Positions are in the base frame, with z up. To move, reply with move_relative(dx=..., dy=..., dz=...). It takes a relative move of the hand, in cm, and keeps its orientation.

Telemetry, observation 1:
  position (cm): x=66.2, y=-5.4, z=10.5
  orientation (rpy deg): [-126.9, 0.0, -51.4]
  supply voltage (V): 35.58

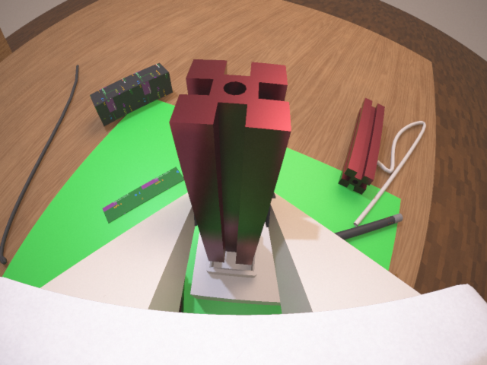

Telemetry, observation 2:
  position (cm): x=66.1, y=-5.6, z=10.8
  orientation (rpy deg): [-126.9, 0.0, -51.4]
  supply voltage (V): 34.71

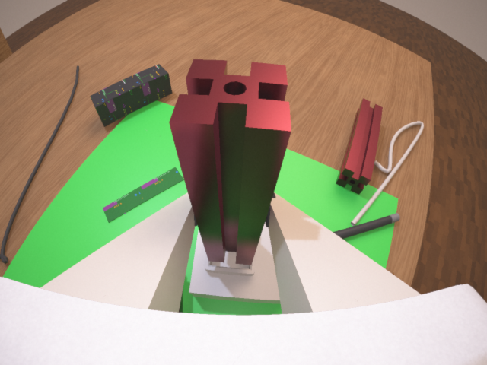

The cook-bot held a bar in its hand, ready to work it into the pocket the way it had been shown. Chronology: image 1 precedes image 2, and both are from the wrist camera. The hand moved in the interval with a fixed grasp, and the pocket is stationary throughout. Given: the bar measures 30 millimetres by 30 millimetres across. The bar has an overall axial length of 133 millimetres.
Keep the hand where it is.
move_relative(dx=0.0, dy=0.0, dz=0.0)
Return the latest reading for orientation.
[-126.9, 0.0, -51.4]
